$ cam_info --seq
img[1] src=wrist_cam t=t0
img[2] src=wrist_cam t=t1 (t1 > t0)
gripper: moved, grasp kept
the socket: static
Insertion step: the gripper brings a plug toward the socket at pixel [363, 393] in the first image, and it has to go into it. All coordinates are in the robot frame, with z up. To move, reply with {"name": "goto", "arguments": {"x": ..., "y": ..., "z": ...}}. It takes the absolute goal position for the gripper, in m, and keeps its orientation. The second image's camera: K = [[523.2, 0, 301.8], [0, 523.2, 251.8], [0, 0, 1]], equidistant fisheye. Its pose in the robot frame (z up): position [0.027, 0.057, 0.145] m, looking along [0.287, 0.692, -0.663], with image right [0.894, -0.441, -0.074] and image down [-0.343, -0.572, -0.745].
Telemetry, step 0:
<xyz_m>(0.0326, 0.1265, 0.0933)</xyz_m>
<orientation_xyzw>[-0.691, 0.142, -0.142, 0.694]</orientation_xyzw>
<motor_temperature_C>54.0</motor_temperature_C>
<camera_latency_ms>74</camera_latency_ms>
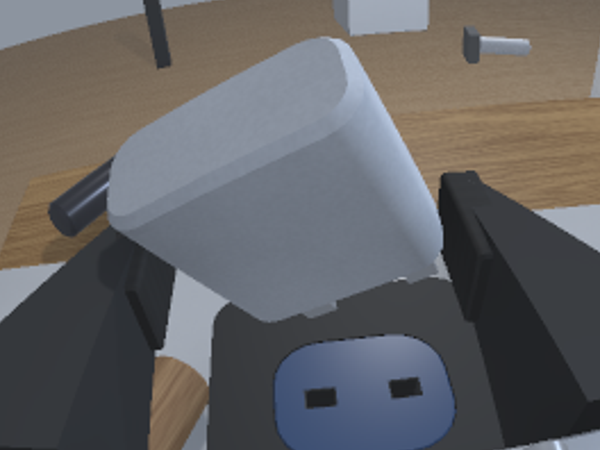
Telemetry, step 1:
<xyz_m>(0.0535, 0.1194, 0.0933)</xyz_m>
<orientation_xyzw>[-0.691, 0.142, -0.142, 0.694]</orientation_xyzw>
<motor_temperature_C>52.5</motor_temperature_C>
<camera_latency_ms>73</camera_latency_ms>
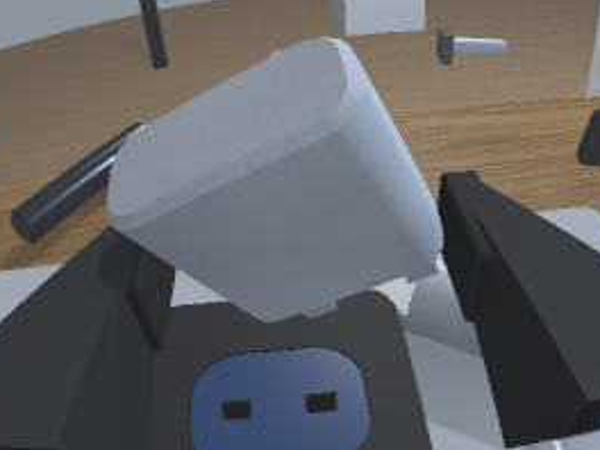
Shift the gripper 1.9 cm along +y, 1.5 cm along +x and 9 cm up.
{"name": "goto", "arguments": {"x": 0.0685, "y": 0.1384, "z": 0.1833}}
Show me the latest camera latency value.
73 ms
